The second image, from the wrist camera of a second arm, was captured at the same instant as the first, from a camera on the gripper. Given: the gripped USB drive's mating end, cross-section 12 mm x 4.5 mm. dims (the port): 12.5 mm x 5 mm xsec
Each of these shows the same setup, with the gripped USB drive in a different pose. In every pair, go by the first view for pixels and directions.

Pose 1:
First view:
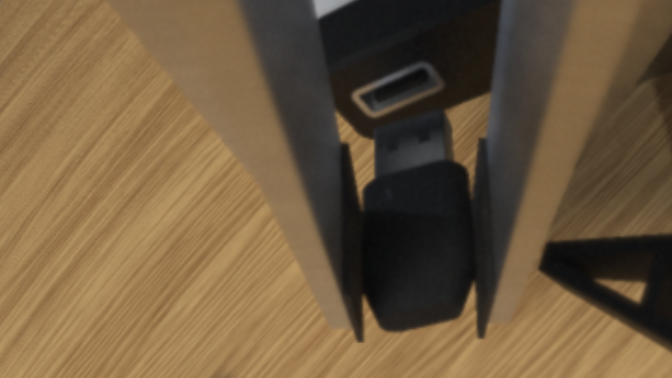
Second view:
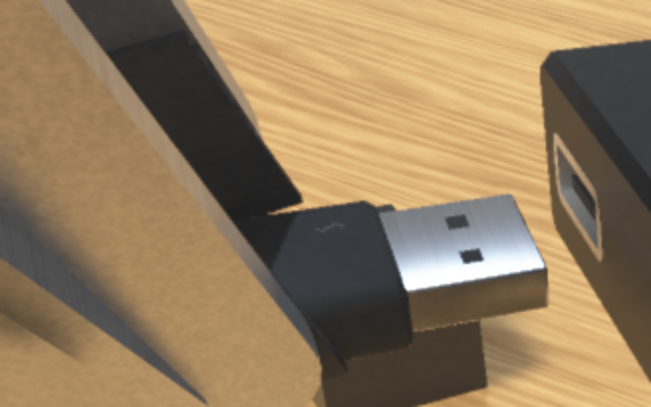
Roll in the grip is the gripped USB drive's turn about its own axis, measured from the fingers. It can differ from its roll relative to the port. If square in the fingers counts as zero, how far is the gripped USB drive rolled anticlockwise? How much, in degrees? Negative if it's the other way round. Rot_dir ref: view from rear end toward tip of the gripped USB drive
20

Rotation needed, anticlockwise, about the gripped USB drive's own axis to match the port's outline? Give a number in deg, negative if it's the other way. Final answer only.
9

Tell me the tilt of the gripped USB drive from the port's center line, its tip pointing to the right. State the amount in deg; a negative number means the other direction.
0

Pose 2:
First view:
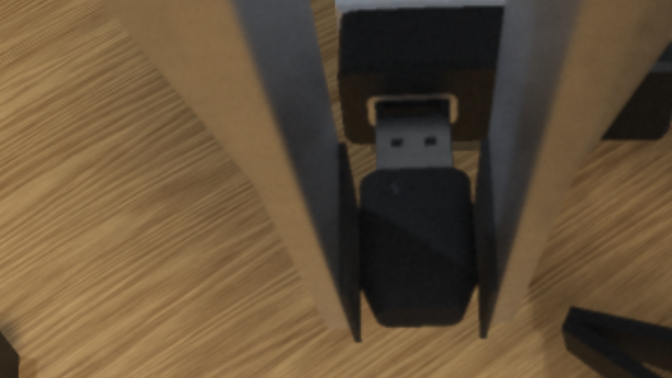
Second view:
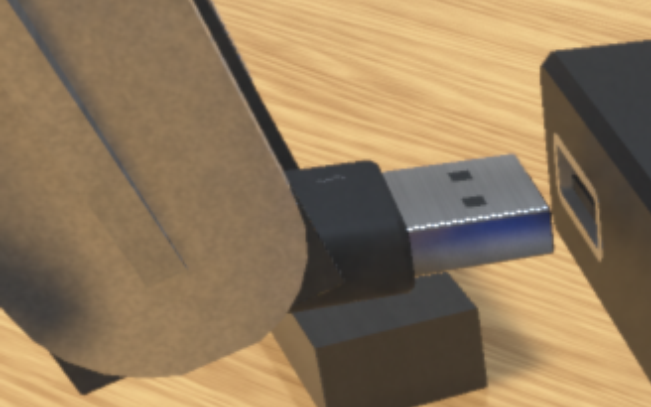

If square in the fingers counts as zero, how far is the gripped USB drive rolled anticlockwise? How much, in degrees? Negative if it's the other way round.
0

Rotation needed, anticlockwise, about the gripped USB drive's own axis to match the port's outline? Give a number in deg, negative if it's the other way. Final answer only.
0

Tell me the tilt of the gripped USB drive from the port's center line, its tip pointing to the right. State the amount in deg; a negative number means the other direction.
0

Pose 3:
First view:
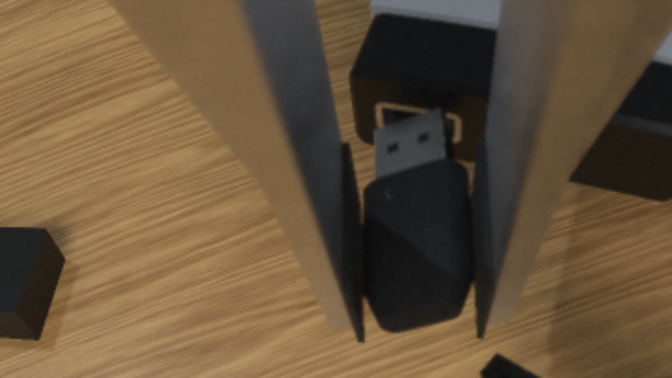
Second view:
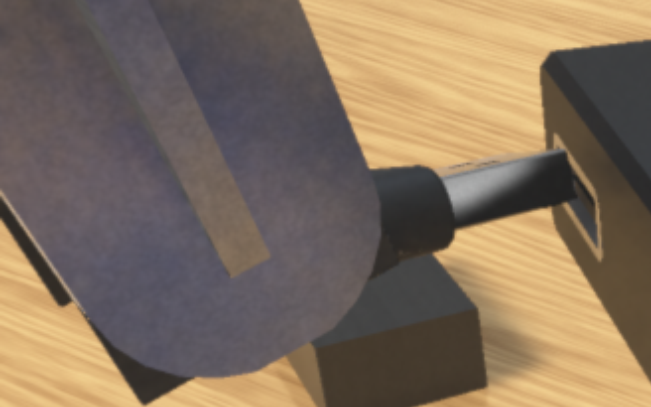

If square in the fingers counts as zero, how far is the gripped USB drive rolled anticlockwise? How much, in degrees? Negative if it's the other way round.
23

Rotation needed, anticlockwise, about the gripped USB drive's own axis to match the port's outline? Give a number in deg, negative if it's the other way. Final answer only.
-23

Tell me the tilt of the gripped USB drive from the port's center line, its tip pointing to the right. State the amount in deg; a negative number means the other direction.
-15
